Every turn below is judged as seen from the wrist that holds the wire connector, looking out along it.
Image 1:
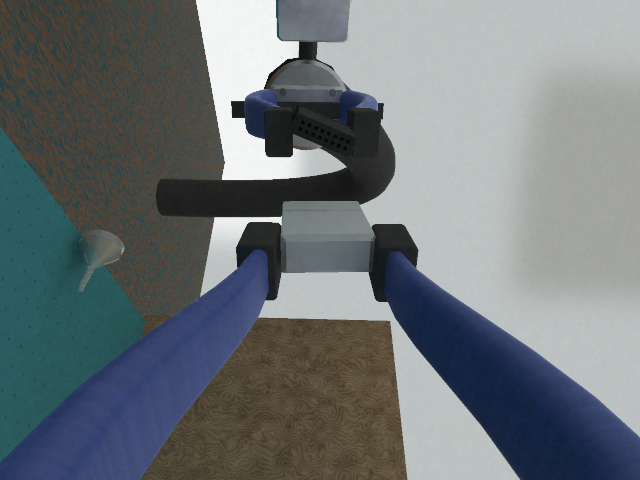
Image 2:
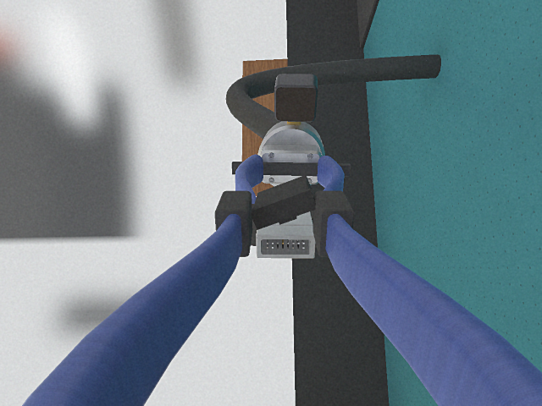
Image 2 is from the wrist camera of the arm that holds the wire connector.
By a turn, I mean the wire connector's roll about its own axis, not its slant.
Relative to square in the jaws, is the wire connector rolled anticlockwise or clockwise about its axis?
Anticlockwise
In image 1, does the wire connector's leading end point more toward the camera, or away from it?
Toward
